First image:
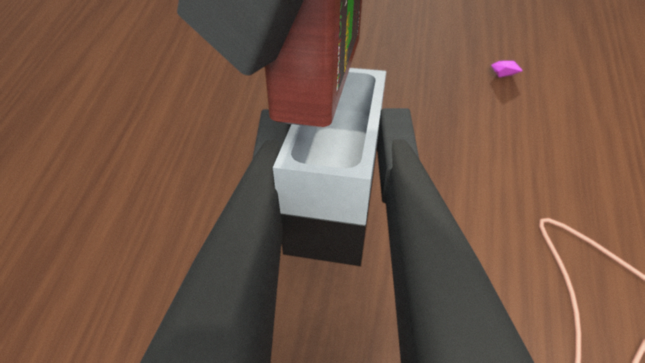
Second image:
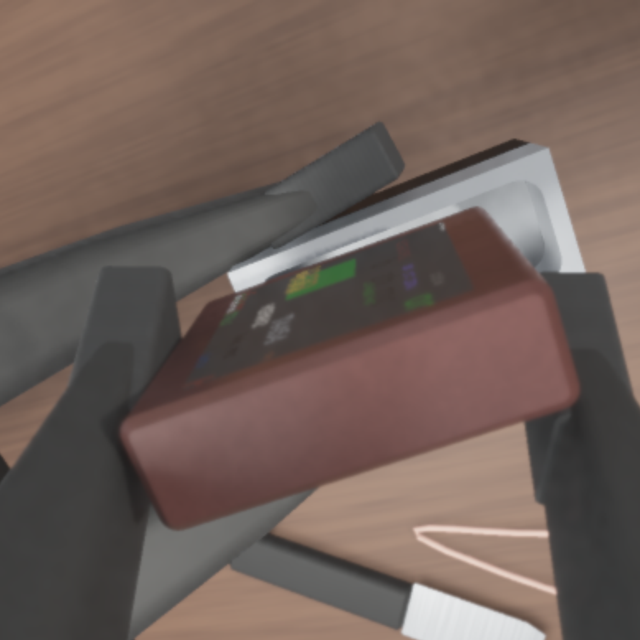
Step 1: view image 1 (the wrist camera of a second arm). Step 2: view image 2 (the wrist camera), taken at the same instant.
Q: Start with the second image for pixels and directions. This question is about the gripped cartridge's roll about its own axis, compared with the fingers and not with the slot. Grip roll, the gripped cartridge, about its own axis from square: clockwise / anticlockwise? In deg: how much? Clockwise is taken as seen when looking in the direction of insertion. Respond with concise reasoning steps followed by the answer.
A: Across its leading end, its midline runs from (223,341) to (490,247)
Square in the fingers, that would run from (213,293) to (495,298)
So it's rolled about 21° anticlockwise
Final answer: anticlockwise, 21 degrees

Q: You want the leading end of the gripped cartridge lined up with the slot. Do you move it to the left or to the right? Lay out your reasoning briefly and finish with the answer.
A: Leading end at (353,295), slot at (408,280)
Gap along the axis ≈ 16.4 mm
Pushed straight in, it lands at (353,277)
Its miss has a component of 54.7 px to the left
Scale that way ≈ 5.55 px/mm
Offset = 54.7 / 5.55 = 9.9 mm
Final answer: right

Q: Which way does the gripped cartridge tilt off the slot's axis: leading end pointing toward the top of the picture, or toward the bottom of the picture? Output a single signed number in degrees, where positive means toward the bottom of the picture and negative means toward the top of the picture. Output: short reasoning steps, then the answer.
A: Leading end at (353,295)
50 mm back along its center line: (347,390)
If it were straight, that would be at (353,381)
The difference has a component of 9.3 px toward the bottom of the picture
At about 8.33 px/mm, that's 9.3 / 8.33 = 1.1 mm
Its back end leans asin(1.1 / 50) = 1° that way, so its leading end points toward the top of the picture
Final answer: -1

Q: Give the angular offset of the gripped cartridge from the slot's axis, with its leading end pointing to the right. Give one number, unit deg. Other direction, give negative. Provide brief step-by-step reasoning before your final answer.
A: Leading end at (353,295)
50 mm back along its center line: (347,390)
If it were straight, that would be at (353,381)
The difference has a component of 6.5 px to the left
At about 8.66 px/mm, that's 6.5 / 8.66 = 0.8 mm
Its back end leans asin(0.8 / 50) = 1° that way, so its leading end points to the right
Final answer: +1

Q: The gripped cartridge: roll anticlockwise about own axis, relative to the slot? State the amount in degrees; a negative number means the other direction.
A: -1
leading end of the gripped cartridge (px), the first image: (320,75)
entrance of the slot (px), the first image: (338,111)
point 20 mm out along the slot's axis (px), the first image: (340,50)
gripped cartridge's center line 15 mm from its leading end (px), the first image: (321,20)
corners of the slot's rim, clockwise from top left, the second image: (250,283), (536,172), (568,277), (290,380)
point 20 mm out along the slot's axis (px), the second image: (415,303)
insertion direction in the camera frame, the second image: [0.03, -0.34, 0.94]
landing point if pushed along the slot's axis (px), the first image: (320,126)
